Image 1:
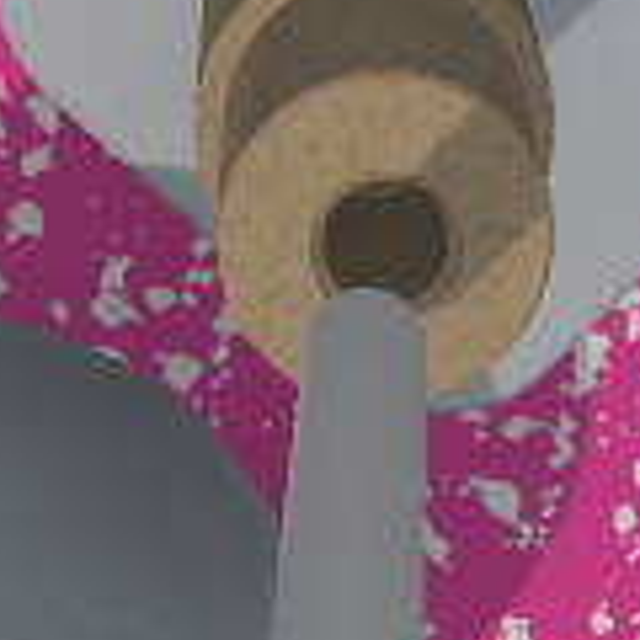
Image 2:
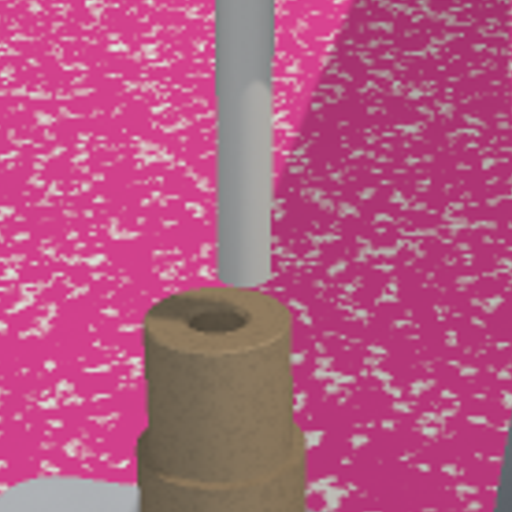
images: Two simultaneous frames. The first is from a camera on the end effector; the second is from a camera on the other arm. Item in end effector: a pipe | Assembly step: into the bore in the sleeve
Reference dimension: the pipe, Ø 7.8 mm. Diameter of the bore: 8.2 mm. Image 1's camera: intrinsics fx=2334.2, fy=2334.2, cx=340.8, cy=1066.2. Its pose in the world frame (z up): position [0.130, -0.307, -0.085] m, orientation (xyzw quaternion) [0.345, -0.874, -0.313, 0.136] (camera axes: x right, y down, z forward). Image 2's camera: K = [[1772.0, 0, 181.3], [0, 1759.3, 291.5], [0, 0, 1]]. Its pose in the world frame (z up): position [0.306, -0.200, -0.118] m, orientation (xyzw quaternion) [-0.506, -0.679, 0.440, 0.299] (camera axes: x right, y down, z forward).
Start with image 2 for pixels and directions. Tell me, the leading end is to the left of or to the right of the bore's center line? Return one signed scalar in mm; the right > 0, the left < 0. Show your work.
Leading end at [243, 274], bore at [216, 317]
Gap along the axis ≈ 6.7 mm
Pushed straight in, it lands at [244, 315]
Its miss has a component of 28.0 px to the right
Scale that way ≈ 6.89 px/mm
Offset = 28.0 / 6.89 = 4.1 mm
Answer: 4.1
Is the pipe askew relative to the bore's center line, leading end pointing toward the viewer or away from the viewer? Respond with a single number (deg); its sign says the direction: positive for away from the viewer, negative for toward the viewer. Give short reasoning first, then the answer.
Leading end at [243, 274]
30 mm back along its center line: [244, 80]
If it were straight, that would be at [238, 77]
The difference has a component of 3.6 px toward the viewer
At about 2.38 px/mm, that's 3.6 / 2.38 = 1.5 mm
Its tail end leans asin(1.5 / 30) = 3° that way, so its leading end points away from the viewer
Answer: 3
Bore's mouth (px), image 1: [385, 248]
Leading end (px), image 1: [365, 348]
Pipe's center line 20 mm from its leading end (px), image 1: [356, 492]
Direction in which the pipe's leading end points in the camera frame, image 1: [0.03, -0.64, 0.77]
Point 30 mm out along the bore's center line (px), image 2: [210, 124]
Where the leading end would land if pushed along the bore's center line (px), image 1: [362, 306]
